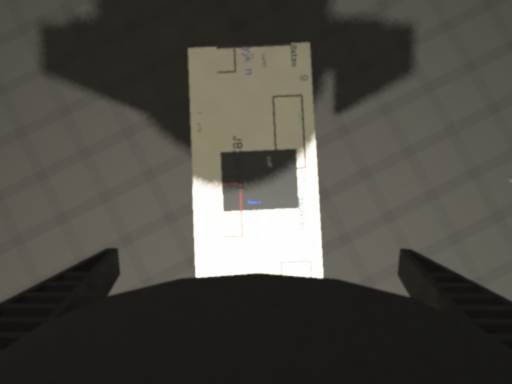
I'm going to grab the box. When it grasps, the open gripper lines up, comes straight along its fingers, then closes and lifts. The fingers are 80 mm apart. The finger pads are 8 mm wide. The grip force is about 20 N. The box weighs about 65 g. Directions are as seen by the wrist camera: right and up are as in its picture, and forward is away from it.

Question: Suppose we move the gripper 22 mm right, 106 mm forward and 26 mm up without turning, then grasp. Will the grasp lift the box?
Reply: No.
